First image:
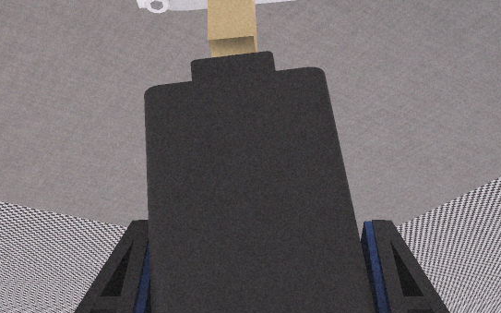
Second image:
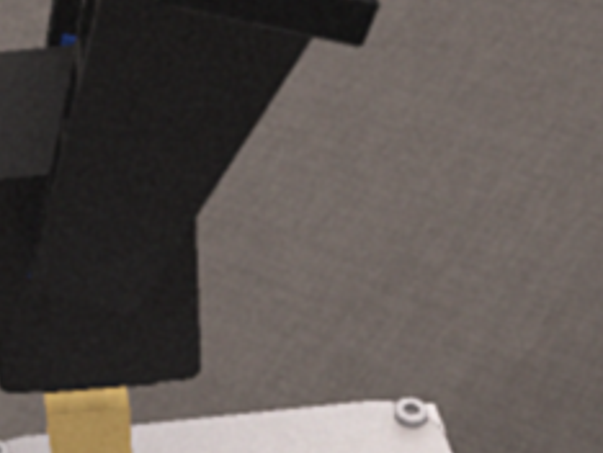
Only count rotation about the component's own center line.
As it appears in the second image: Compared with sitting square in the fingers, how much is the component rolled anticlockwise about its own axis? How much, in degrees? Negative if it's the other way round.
2
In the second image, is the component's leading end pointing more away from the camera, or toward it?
Away
